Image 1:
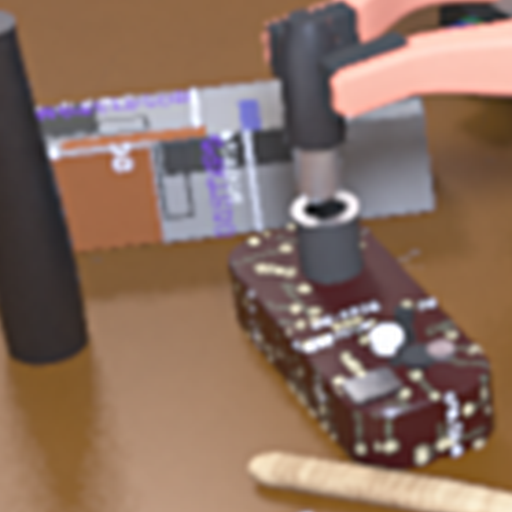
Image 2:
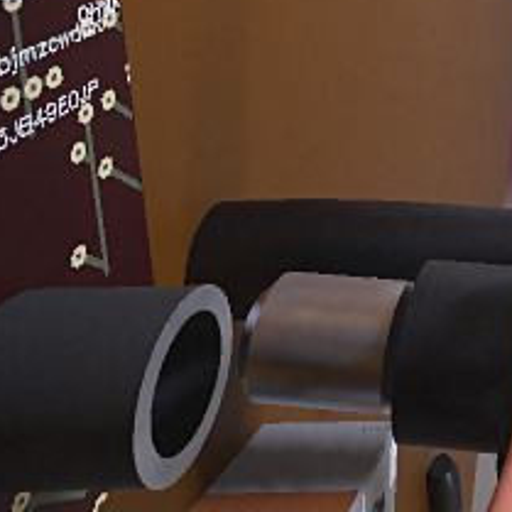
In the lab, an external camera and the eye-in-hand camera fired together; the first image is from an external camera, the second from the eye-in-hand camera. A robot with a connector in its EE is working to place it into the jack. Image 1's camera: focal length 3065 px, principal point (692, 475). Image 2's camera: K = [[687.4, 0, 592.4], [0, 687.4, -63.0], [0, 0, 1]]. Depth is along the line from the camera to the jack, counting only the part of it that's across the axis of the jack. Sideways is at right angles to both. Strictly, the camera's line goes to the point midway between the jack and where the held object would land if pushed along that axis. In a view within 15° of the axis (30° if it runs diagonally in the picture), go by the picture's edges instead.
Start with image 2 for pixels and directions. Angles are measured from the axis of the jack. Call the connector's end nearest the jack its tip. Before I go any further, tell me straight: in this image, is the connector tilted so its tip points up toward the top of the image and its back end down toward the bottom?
Yes

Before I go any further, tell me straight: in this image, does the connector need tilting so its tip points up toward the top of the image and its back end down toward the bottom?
No

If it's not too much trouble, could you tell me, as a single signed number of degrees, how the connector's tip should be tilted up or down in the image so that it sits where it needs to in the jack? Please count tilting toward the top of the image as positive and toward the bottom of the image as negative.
-5°

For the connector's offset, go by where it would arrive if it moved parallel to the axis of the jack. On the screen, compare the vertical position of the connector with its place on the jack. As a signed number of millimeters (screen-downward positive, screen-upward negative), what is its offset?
-3.4 mm
